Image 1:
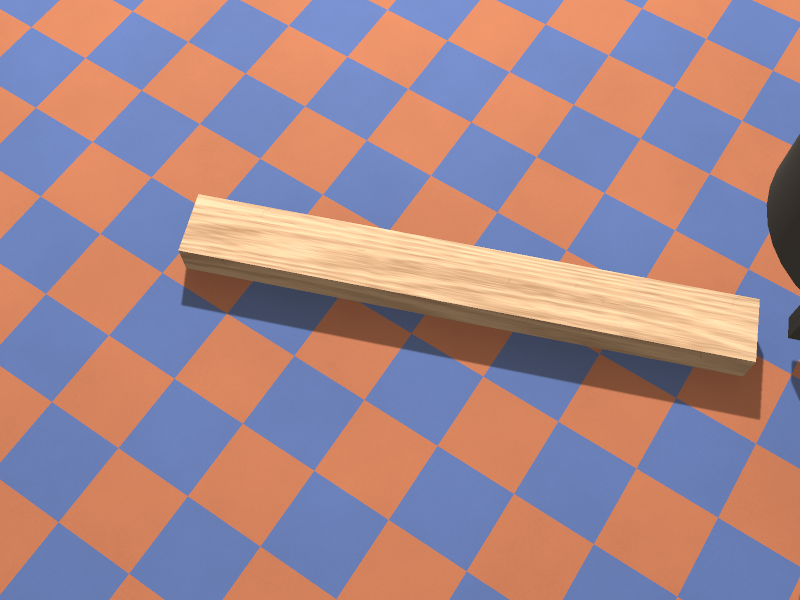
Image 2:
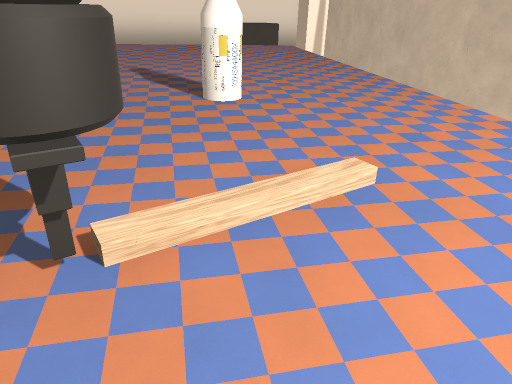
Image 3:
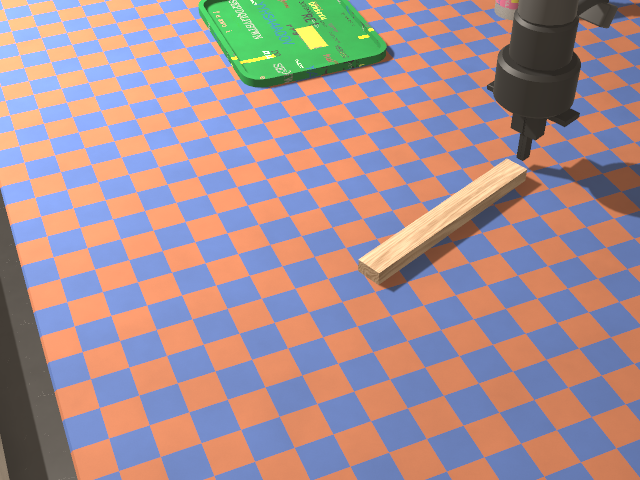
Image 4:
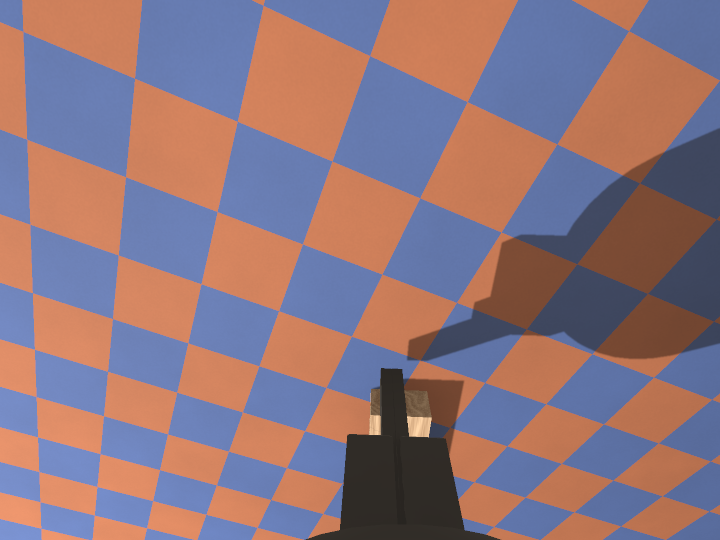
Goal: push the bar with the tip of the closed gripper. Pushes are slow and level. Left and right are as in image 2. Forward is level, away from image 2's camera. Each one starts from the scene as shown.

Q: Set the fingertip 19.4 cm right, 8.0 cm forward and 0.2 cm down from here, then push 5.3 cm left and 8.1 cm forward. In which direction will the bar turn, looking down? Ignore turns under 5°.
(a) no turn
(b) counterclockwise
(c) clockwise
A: b

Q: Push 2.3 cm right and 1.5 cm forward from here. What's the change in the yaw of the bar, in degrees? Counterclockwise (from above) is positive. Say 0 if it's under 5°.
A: 0

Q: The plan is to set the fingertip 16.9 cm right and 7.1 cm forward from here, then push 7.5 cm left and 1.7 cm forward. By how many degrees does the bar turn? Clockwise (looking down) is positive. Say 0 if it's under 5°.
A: -15

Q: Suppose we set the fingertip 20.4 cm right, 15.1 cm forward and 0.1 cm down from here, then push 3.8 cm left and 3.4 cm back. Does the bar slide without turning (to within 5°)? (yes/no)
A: yes

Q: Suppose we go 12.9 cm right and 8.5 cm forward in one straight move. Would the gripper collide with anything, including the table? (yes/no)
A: yes

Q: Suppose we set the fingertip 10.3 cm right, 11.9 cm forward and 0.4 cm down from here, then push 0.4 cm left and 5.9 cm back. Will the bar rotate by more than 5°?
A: No.

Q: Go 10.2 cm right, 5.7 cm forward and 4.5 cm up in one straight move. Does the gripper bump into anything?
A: No.

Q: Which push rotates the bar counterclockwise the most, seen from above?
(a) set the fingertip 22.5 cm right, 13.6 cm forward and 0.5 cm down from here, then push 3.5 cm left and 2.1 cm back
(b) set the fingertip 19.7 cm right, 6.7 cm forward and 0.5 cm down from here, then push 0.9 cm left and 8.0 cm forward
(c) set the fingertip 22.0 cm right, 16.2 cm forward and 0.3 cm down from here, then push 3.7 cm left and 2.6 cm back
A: (b)
